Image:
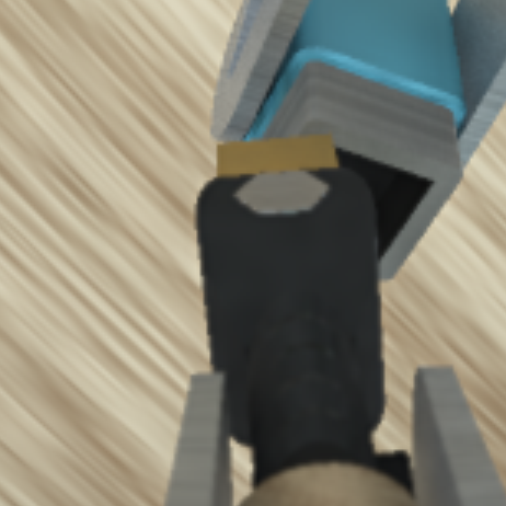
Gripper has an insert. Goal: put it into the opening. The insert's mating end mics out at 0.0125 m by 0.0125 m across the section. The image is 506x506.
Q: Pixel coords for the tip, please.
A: (275, 175)
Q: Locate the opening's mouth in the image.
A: (351, 204)
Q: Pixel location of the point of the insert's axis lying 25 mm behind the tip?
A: (291, 293)
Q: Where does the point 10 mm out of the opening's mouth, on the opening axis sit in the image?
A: (354, 263)
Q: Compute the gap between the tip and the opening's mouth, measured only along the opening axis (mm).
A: 1
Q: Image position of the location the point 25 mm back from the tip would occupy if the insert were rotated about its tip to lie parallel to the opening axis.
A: (274, 335)
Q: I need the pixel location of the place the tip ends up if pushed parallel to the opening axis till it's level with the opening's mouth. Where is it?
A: (275, 167)
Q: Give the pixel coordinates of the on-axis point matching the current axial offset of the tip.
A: (351, 212)
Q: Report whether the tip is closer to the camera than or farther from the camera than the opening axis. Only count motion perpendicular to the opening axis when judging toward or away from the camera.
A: Closer
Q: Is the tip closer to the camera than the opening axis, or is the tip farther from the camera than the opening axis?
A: Closer
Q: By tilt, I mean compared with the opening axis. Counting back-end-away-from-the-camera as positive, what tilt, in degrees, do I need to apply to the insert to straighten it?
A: 12 degrees
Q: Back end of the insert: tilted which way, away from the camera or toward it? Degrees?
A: Toward the camera, 12°
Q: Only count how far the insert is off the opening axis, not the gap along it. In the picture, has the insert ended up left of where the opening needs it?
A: Yes
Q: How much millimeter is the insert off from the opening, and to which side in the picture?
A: 8 mm to the left
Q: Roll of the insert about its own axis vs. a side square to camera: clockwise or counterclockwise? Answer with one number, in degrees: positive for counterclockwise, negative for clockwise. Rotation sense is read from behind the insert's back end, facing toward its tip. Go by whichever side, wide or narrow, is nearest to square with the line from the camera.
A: -2
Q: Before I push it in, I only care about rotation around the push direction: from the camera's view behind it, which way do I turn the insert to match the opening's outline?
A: Clockwise
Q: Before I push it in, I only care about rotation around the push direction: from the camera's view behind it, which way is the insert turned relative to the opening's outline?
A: Counterclockwise
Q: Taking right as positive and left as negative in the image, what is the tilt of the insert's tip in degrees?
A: -4°
